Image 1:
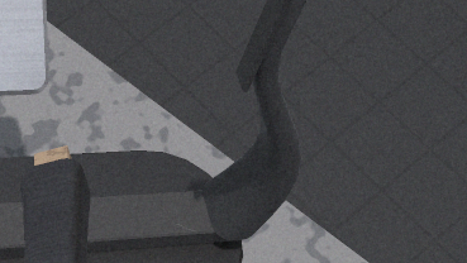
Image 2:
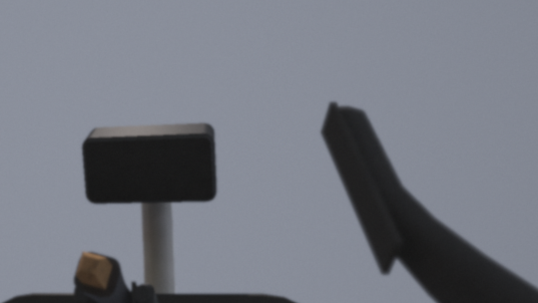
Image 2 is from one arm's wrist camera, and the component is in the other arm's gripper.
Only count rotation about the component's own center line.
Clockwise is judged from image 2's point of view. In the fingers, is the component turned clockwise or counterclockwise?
Clockwise

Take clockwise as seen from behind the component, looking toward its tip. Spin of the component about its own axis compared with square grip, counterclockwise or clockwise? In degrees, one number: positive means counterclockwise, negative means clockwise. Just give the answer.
15.7

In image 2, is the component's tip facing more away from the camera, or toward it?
Toward
